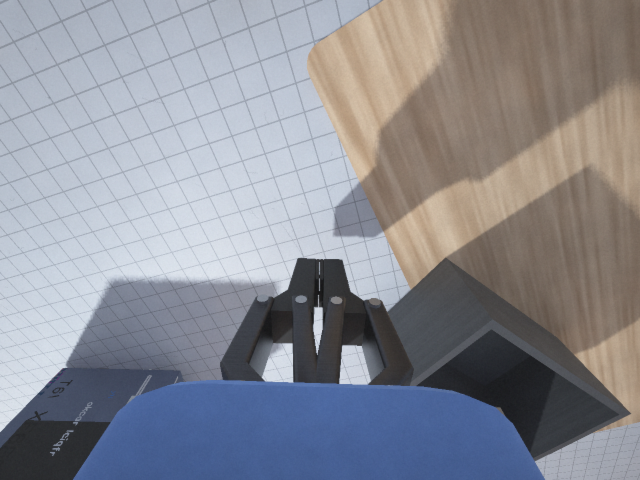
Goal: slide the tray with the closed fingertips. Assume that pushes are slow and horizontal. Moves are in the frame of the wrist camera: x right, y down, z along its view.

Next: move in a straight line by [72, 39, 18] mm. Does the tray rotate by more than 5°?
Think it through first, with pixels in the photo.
The push goes from [319, 272] to [440, 334].
In the photo, it goes mostly right.
The center of mass is at [482, 356].
The push's line passes through the center of mass.
Pushing right, through the center of mass, slides it with almost no turn.
Answer: No.
